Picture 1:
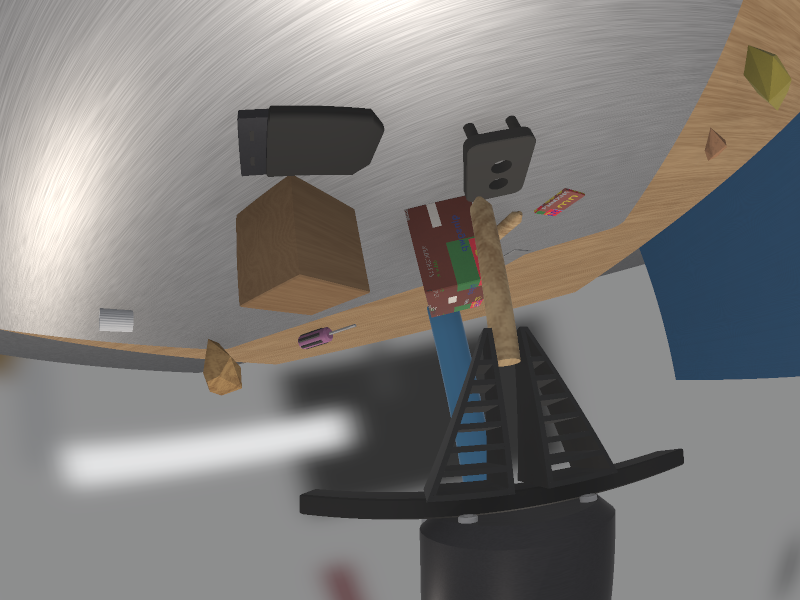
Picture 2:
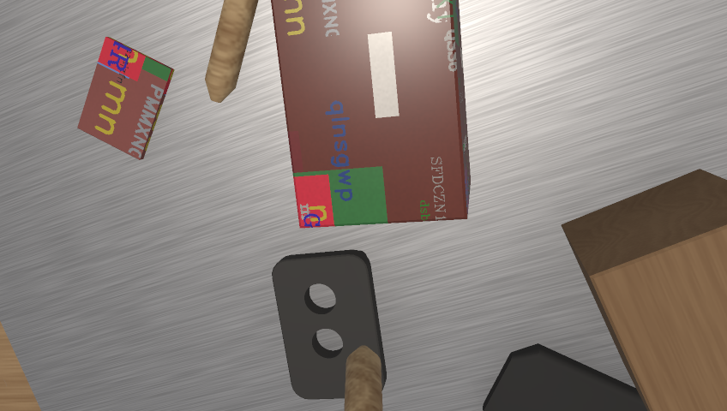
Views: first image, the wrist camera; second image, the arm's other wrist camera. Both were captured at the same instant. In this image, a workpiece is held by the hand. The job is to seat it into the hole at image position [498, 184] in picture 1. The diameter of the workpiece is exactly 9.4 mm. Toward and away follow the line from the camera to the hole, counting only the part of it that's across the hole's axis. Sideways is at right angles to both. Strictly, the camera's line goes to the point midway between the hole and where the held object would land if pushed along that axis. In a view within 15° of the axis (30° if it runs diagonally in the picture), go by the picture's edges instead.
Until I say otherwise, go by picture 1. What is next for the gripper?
Tilt the workpiece's back end 5° right and 16° to the far side, pivoting on its tip. Shift the workpiece 10.7 mm right and 14.7 mm to the far side. Then push it straight in.
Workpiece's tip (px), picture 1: (479, 199)
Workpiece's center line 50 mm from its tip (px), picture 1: (498, 308)
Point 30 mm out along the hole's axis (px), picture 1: (520, 240)
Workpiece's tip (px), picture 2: (363, 350)
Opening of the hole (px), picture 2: (319, 299)
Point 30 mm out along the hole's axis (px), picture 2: (288, 342)
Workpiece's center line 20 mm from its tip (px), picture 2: (363, 401)
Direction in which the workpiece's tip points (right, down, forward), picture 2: [0.00, -0.42, 0.91]
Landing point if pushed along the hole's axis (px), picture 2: (370, 332)
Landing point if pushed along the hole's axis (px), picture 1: (470, 176)
